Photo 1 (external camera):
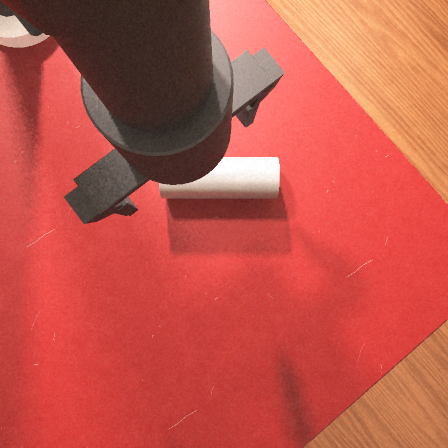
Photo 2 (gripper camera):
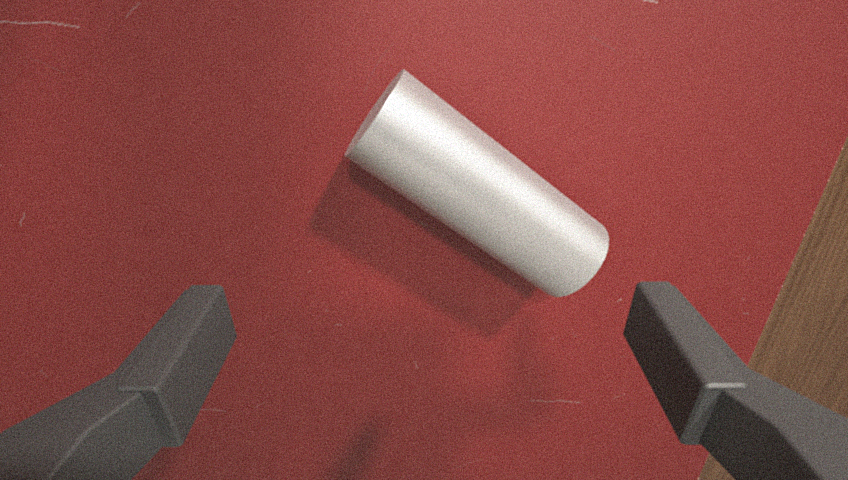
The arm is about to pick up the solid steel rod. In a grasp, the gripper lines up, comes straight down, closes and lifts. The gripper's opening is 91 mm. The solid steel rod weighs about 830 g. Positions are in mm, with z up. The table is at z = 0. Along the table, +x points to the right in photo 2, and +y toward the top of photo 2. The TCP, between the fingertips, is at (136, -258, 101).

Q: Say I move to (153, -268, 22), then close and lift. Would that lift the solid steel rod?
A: No.

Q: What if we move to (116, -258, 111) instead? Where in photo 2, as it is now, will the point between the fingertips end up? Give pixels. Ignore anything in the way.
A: (335, 340)

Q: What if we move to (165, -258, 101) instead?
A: (554, 310)

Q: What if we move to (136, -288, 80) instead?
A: (428, 343)

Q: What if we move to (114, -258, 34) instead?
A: (366, 189)

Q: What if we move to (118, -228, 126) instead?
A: (308, 258)

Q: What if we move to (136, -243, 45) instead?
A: (428, 159)

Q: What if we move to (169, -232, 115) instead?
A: (621, 248)

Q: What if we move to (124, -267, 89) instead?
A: (381, 307)
